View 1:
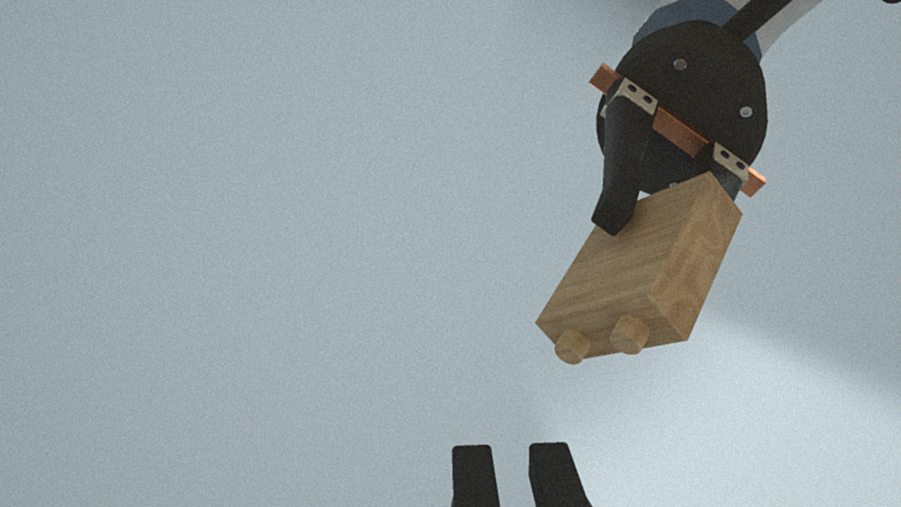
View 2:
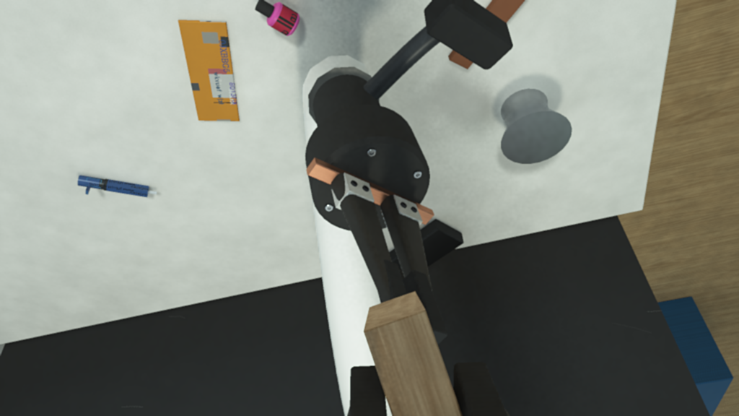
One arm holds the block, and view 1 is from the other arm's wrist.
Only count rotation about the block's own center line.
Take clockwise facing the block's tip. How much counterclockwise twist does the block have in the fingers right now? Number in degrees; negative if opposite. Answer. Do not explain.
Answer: -17.4
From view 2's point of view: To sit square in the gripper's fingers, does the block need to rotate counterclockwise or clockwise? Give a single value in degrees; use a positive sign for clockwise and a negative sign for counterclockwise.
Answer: 17.4
